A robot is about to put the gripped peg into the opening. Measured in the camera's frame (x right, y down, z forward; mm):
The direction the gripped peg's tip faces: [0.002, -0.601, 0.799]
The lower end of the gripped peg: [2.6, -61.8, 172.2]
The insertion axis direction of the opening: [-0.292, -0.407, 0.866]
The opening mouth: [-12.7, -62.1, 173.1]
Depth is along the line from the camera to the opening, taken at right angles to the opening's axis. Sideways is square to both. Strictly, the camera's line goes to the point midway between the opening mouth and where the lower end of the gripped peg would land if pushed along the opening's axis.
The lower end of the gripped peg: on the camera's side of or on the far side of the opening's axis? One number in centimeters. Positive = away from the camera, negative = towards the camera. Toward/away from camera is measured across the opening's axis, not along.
1.35
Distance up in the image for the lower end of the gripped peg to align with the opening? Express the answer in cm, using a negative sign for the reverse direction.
-0.49
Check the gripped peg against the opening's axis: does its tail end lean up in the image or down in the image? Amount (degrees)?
down, 17 degrees
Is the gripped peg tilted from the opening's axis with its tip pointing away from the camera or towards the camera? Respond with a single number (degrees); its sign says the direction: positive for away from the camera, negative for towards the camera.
12
